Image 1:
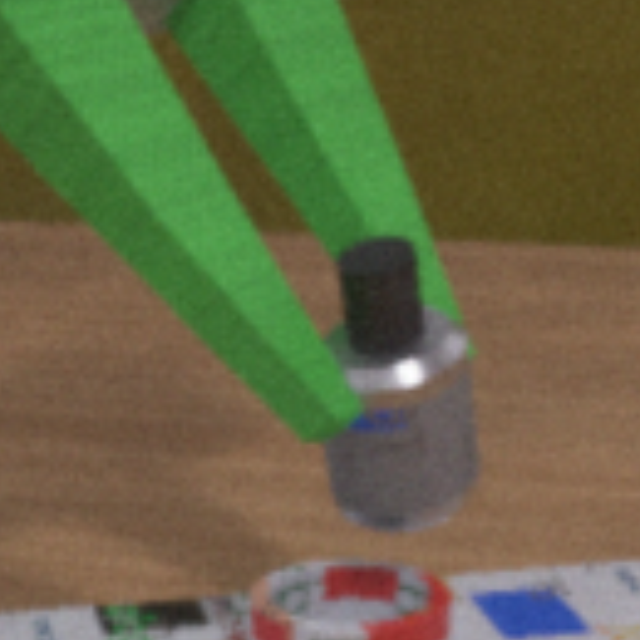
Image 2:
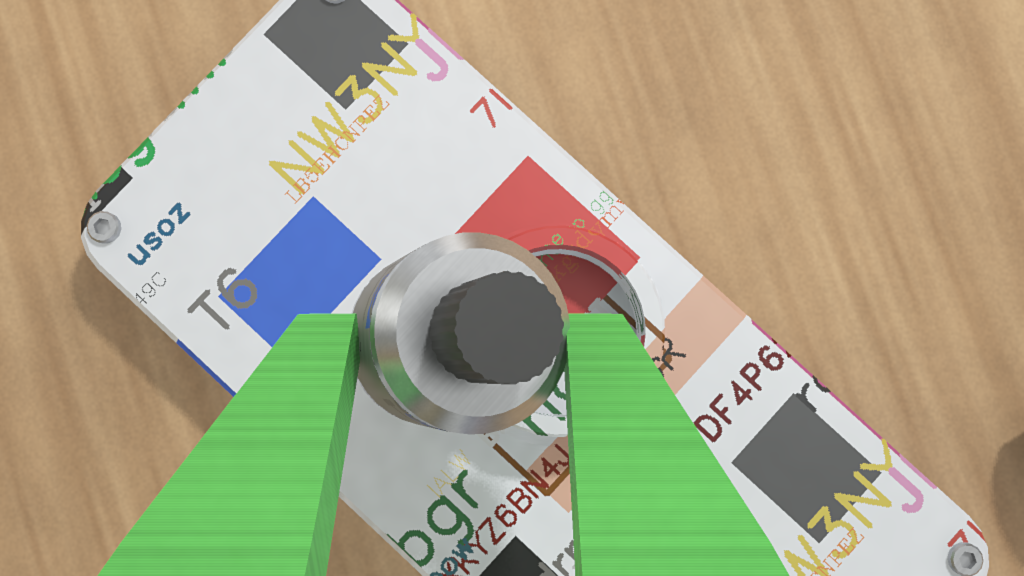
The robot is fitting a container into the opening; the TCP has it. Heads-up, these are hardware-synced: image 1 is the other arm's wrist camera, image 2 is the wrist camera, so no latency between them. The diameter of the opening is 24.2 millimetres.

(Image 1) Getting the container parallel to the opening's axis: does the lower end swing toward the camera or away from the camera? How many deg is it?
14 degrees toward

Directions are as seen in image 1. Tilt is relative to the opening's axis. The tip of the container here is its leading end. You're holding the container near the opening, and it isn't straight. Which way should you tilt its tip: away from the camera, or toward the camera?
toward

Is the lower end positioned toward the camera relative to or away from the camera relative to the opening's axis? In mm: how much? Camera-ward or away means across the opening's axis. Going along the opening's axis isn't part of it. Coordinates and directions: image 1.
15.6 mm away

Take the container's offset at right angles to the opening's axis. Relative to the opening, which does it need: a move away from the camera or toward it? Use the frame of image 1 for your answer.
toward

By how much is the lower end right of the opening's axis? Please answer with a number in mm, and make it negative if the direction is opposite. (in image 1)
8.0

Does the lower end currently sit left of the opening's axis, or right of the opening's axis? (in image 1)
Right

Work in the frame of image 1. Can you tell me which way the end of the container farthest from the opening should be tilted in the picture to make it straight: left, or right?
Right

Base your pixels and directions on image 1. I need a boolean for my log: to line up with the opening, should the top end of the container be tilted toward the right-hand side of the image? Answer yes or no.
yes
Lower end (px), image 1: (407, 498)
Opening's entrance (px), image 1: (350, 593)
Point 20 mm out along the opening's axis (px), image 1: (353, 456)
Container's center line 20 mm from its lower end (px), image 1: (391, 376)
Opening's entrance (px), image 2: (559, 330)
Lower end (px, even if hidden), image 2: (429, 339)
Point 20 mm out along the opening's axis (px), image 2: (566, 323)
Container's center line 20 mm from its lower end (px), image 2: (466, 333)
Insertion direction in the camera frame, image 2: [0.00, 0.08, 1.00]
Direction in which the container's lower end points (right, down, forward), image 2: [-0.28, 0.08, 0.96]
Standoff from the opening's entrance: 9.1 mm
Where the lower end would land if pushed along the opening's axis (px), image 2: (434, 341)
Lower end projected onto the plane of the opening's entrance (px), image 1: (405, 557)

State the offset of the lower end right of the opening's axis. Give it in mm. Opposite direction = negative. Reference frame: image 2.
-17.4

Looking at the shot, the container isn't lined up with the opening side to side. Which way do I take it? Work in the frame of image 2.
Right
